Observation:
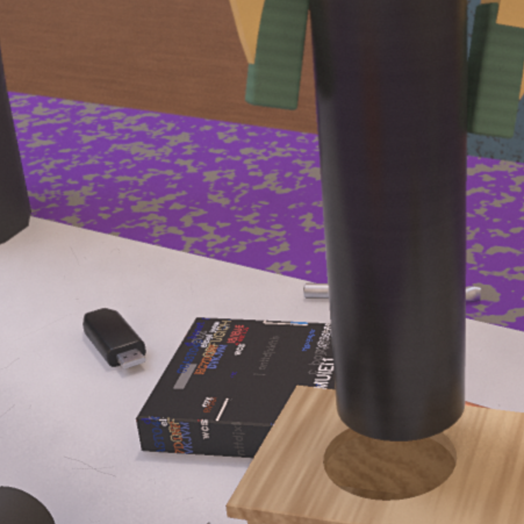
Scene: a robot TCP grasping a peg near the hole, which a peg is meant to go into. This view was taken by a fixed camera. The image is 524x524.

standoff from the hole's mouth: 12 mm
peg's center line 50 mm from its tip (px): (394, 192)
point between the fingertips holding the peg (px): (380, 121)
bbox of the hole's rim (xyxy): [323, 418, 456, 500]
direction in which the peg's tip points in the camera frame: [0.03, 0.87, 0.50]
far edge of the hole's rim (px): (389, 418)
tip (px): (400, 402)
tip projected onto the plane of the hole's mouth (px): (402, 447)

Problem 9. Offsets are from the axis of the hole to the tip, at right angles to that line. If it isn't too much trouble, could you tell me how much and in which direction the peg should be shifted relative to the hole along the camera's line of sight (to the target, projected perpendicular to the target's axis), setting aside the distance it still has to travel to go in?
4 mm toward the camera
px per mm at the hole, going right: 4.5

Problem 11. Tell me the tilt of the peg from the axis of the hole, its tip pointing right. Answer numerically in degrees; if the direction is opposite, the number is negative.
0
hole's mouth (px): (390, 457)
